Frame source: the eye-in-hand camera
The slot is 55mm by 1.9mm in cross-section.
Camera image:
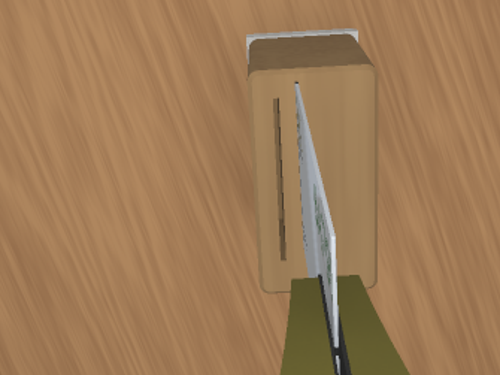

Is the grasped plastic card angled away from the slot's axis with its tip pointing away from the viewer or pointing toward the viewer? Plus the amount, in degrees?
Toward, 5.7°
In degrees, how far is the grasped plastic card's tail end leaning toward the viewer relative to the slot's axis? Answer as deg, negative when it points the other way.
-5.7
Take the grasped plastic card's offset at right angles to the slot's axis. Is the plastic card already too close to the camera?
Yes
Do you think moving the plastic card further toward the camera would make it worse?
Yes
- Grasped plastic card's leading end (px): [300, 167]
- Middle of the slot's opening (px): [279, 182]
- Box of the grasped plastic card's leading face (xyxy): [294, 85, 306, 241]
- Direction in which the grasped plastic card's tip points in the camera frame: [-0.02, -0.44, 0.90]
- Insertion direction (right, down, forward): [0.01, -0.35, 0.94]
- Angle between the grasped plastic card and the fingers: 5.5°
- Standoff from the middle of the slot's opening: 11.9 mm
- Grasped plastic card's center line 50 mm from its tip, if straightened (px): [312, 239]
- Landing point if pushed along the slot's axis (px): [298, 154]
